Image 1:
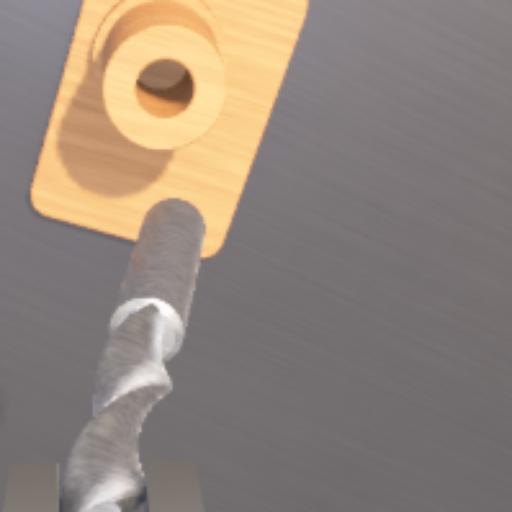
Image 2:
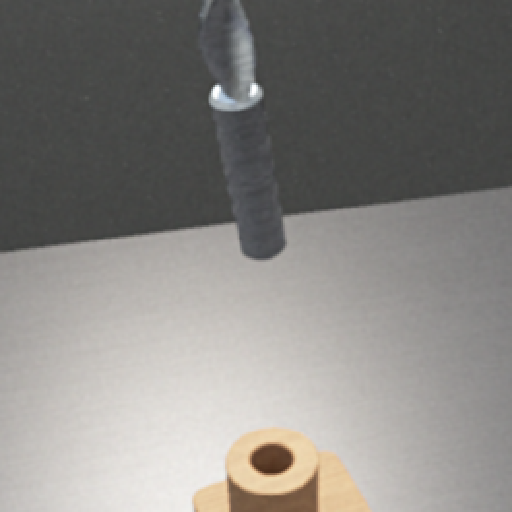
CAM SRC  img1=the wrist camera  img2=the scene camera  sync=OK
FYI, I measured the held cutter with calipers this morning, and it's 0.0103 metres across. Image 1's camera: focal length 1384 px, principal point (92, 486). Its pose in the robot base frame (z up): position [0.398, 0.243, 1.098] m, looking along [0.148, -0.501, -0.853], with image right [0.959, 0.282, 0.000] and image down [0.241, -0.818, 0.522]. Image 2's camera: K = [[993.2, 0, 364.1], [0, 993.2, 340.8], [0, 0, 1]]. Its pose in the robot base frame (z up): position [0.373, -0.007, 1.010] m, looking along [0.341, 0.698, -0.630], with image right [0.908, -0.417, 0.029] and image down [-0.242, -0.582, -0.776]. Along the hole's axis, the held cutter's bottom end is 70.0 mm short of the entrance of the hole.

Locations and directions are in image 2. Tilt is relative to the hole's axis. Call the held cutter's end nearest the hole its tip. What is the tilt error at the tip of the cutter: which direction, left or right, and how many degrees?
Right, 6°
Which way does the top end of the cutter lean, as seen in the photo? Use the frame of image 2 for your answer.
Left
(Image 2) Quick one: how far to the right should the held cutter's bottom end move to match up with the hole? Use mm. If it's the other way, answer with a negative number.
-0.2
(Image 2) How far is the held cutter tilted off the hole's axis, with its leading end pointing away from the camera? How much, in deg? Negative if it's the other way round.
6
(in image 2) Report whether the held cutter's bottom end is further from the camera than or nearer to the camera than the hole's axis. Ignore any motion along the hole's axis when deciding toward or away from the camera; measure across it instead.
nearer
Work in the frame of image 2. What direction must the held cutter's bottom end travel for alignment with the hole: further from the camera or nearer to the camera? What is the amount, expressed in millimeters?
further, 2.9 mm
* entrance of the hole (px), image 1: (164, 90)
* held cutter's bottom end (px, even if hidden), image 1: (174, 226)
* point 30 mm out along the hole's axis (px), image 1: (172, 135)
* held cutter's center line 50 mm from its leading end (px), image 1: (136, 368)
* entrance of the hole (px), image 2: (272, 458)
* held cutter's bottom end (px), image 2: (264, 248)
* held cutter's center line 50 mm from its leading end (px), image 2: (226, 44)
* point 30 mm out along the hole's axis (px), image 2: (268, 374)
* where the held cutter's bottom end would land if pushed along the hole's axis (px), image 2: (273, 466)
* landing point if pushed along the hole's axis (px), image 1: (157, 102)
